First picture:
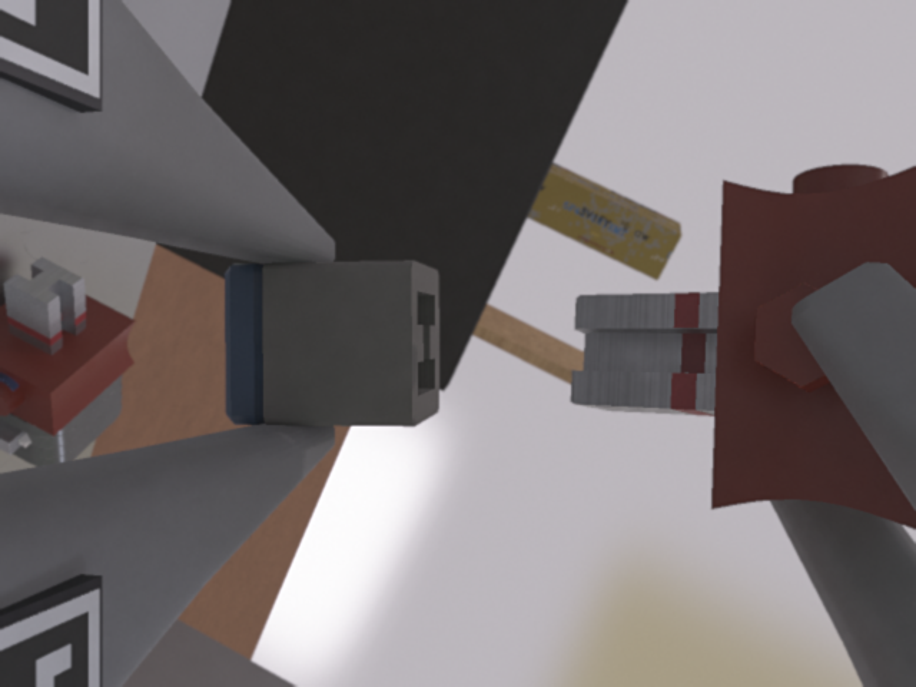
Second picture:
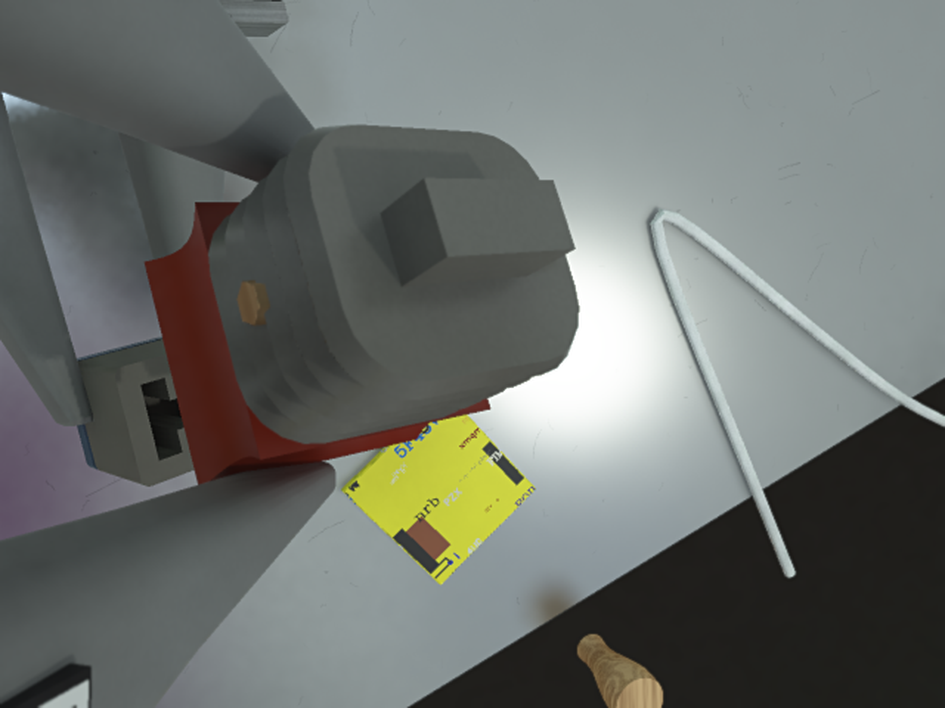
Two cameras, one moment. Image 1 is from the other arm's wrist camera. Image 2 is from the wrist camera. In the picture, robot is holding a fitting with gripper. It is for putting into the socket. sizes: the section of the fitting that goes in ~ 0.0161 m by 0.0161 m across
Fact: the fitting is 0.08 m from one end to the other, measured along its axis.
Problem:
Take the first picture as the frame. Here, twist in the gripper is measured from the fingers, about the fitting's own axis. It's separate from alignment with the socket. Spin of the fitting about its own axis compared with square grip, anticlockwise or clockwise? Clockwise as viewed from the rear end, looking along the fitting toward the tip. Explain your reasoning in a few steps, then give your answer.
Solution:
Across its tip, its midline runs from [587, 405] to [592, 306]
Square in the fingers, that would run from [585, 404] to [595, 308]
So it's rolled about 8° anticlockwise
Final answer: anticlockwise
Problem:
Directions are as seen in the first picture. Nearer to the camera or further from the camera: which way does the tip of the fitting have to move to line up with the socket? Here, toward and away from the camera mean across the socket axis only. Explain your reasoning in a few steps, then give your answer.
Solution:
The first picture: tip at [590, 355], socket at [426, 342]
The second picture: tip at [236, 392], socket at [186, 411]
Let g be the gap along the axis, d the offset away from the first picture's camera, and s the offset downward in the first picture
s ≈ 2.1 mm
In the first picture it looks 25.3 mm out along the axis: 0.98 g + 0.18 d = 25.3
In the second picture it looks -5.0 mm across the axis (down is positive): 0.9 d + 0.43 s = -5.0
Solving: g = 27.0 mm, d = -6.6 mm
Final answer: further
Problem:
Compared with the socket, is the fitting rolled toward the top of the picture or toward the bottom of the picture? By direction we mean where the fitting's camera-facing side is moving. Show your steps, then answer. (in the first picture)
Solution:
Across its tip, its midline runs from [587, 405] to [592, 306]
Matched to the socket, that would run from [590, 405] to [590, 306]
So it's rolled about 8° toward the top of the picture
Final answer: up
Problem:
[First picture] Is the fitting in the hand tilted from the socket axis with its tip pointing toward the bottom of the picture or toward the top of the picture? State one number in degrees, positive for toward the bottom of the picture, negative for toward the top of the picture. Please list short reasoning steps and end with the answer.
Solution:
Tip at [590, 355]
20 mm back along its center line: [723, 357]
If it were straight, that would be at [724, 355]
The difference has a component of 1.8 px toward the bottom of the picture
At about 6.78 px/mm, that's 1.8 / 6.78 = 0.3 mm
Its rear end leans asin(0.3 / 20) = 1° that way, so its tip points toward the top of the picture
Final answer: -1
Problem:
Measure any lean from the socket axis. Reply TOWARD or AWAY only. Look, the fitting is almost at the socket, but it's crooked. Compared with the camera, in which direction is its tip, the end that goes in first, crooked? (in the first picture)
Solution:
AWAY
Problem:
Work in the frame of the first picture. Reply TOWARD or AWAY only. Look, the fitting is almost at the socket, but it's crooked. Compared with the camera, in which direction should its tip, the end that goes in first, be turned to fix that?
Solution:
TOWARD
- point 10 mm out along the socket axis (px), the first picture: [486, 342]
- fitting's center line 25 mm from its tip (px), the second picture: [296, 352]
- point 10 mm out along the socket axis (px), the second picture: [209, 415]
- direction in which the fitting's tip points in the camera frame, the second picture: [-0.60, 0.30, 0.74]
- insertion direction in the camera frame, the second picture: [-0.70, -0.04, 0.71]
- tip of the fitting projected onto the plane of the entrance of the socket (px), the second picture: [171, 383]
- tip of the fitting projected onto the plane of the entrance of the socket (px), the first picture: [419, 355]
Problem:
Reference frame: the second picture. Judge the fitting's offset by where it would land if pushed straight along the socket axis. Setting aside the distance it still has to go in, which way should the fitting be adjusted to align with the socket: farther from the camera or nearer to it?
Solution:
Farther
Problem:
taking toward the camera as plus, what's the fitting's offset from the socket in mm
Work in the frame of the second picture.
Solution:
+4.6 mm
